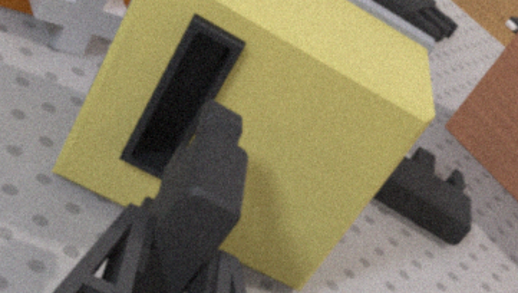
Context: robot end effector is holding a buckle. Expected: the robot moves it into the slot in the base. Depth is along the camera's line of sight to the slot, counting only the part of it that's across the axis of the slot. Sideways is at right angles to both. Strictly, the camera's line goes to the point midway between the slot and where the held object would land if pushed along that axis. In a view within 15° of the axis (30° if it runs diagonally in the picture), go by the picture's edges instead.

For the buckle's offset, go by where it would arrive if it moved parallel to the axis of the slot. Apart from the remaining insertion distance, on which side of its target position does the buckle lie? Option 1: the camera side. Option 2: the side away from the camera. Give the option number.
2
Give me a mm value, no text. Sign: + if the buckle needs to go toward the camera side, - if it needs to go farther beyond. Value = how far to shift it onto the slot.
4
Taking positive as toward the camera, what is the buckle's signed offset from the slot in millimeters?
-4 mm
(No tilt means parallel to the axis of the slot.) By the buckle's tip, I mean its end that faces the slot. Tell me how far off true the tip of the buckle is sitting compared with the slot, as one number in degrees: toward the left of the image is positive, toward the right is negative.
2°
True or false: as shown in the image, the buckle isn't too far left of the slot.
True
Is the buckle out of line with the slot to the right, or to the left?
right
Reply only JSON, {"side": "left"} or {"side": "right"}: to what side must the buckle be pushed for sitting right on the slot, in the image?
{"side": "left"}
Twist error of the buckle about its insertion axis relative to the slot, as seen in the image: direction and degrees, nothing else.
clockwise 3°
